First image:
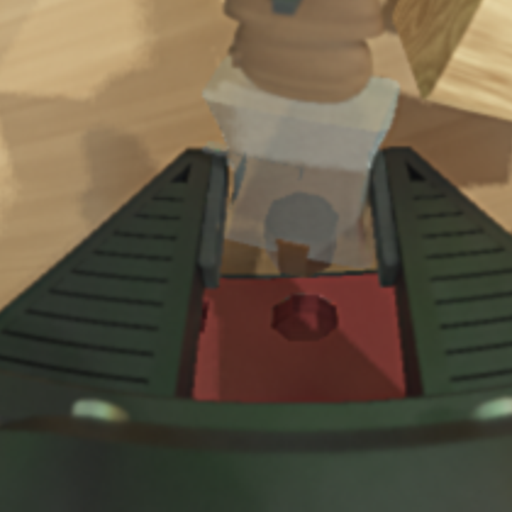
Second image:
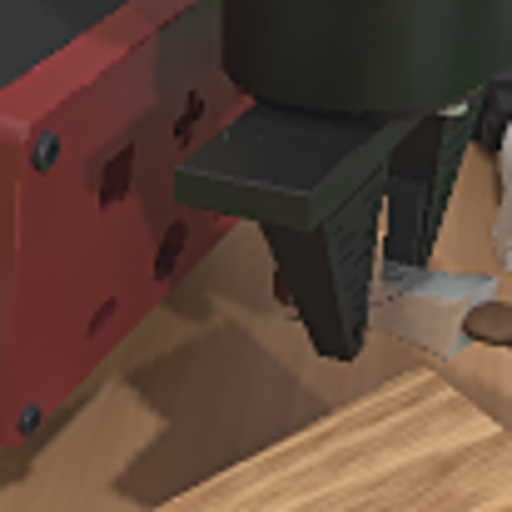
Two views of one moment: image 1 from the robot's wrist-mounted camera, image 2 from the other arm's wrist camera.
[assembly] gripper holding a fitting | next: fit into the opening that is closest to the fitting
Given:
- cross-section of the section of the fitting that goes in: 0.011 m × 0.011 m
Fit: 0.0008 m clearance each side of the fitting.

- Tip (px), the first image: (301, 251)
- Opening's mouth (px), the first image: (304, 316)
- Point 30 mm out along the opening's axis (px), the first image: (298, 207)
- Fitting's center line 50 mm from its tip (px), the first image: (301, 2)
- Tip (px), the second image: (285, 272)
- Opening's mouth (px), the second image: (169, 251)
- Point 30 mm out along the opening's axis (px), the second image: (307, 306)
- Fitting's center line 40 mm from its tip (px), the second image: (492, 321)
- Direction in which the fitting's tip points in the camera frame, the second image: [-0.83, -0.30, 0.47]
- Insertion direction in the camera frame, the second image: [-0.85, -0.41, 0.33]
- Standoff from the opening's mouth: 24.5 mm
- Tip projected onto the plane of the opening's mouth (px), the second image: (172, 228)
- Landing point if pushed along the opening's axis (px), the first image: (306, 337)
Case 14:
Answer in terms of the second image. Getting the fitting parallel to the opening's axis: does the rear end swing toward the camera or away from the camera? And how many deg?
Away, 8 deg
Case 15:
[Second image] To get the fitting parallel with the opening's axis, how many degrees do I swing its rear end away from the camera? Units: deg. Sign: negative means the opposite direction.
8
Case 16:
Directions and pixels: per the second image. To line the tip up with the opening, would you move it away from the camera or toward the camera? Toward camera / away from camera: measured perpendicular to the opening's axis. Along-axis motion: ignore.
Away
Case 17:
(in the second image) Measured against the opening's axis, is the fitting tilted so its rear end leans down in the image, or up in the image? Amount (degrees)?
Up, 7 deg
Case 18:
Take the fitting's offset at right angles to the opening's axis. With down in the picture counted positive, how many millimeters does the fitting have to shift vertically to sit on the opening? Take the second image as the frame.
4.3 mm
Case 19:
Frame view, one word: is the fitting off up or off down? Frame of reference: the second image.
up
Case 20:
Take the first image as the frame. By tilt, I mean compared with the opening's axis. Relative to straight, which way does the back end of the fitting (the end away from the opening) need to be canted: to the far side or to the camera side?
Far side
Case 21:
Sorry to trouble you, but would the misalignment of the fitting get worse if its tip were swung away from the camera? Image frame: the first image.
Yes
